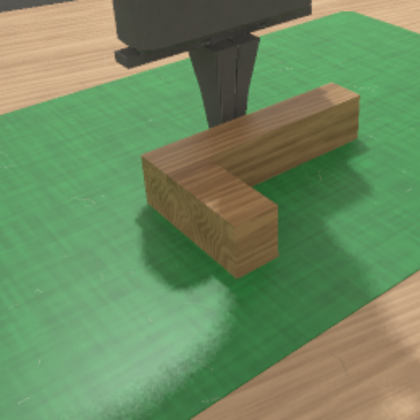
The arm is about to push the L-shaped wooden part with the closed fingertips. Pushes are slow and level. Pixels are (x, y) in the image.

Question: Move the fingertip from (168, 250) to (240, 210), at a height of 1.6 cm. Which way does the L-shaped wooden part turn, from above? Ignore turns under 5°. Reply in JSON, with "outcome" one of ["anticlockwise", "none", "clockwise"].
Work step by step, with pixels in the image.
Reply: In the image, it goes mostly right.
The center of mass is at (249, 163).
The push's line passes below the center of mass.
Pushing right, below the center of mass, turns it counterclockwise.
Answer: {"outcome": "anticlockwise"}
